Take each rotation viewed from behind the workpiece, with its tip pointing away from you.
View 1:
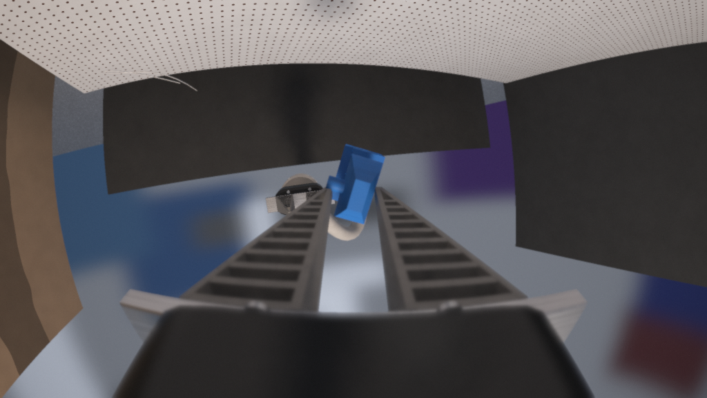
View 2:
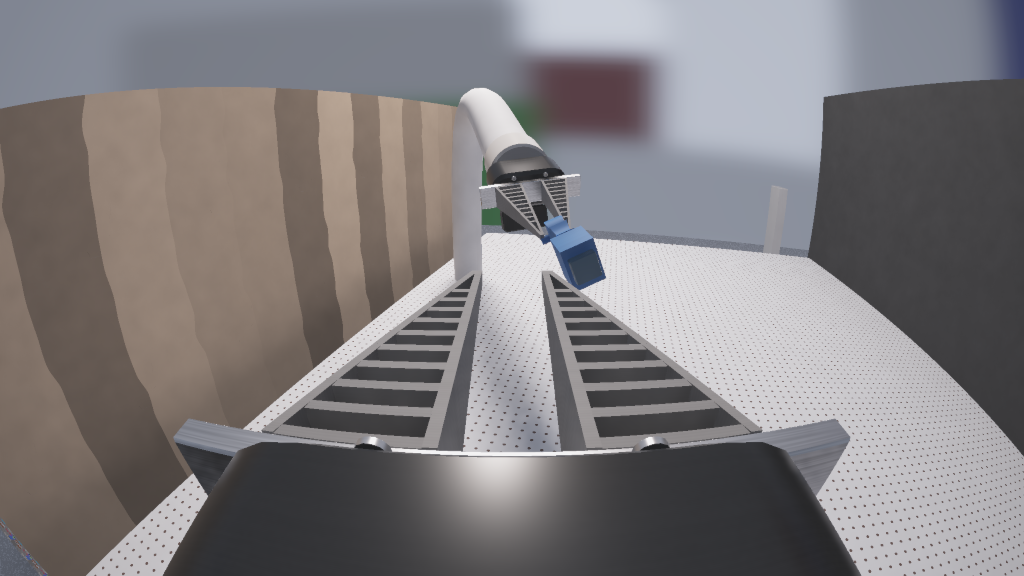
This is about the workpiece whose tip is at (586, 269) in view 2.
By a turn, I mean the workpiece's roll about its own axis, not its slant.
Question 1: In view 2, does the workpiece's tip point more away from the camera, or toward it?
Toward
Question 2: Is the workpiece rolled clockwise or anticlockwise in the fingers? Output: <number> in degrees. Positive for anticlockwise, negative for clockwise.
-16
